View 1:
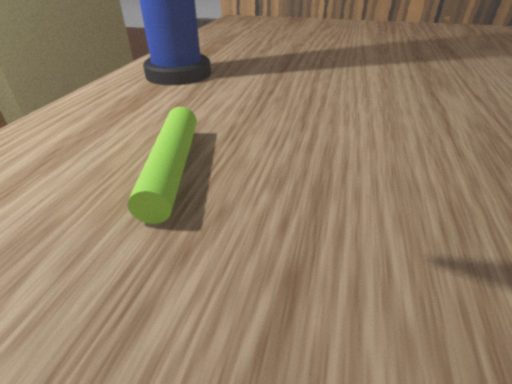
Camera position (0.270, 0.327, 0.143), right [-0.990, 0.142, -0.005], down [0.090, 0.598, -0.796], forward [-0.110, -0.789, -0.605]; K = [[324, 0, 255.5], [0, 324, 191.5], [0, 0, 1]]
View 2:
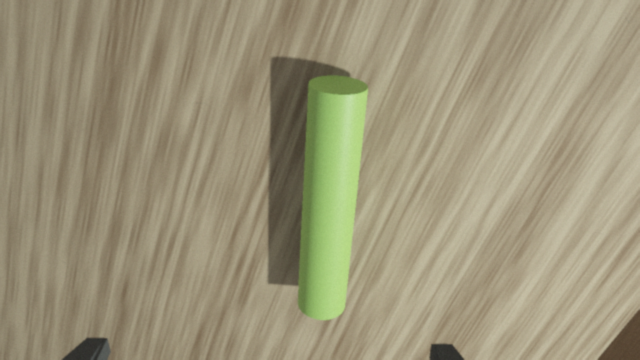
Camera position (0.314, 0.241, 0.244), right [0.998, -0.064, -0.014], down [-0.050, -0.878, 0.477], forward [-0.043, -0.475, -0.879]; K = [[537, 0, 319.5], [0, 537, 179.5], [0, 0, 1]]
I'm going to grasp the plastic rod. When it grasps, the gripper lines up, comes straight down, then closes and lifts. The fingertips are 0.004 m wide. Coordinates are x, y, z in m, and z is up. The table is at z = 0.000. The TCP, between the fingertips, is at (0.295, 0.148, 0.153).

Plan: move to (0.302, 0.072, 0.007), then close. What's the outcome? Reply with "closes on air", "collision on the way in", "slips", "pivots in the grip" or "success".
success

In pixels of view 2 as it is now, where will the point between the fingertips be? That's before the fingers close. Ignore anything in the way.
(323, 247)

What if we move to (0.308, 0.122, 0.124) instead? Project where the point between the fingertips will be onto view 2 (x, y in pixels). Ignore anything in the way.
(328, 336)
